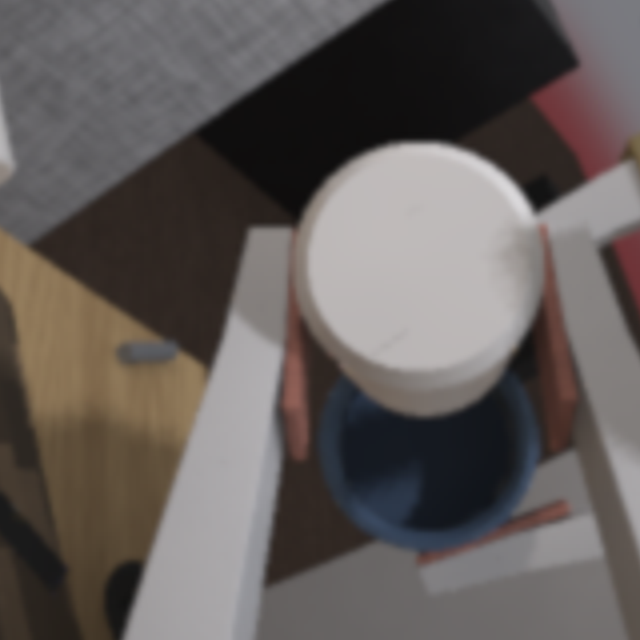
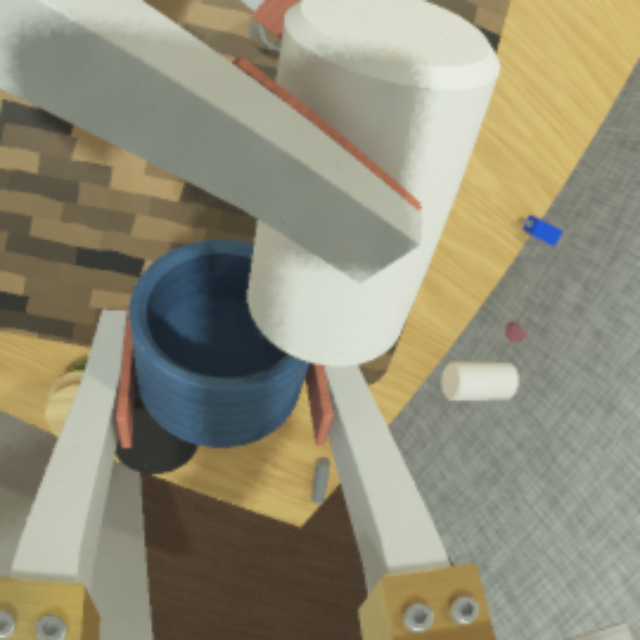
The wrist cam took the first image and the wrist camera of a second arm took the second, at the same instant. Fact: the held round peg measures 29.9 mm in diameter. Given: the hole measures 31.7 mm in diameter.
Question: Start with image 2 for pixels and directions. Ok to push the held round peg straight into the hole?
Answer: Not yet. Tilt the held round peg's back end 3° toward the camera, pivoting on its tip. Move the held round peg 19 mm left and 2 mm away from the camera. Then push it straight in.
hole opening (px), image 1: (429, 442)
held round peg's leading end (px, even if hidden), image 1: (425, 328)
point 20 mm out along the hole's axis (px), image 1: (434, 439)
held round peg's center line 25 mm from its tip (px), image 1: (422, 304)
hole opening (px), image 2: (225, 306)
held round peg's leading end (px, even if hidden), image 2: (325, 308)
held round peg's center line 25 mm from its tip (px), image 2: (352, 205)
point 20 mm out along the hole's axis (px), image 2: (230, 235)
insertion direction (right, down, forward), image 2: [-0.06, 0.68, 0.73]
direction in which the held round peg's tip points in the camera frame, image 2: [-0.07, 0.72, 0.69]
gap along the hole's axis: 7 mm
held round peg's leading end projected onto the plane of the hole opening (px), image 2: (319, 329)
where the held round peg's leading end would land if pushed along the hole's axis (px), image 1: (423, 333)
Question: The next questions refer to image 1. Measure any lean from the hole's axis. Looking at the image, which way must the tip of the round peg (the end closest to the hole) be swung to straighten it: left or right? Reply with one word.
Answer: left
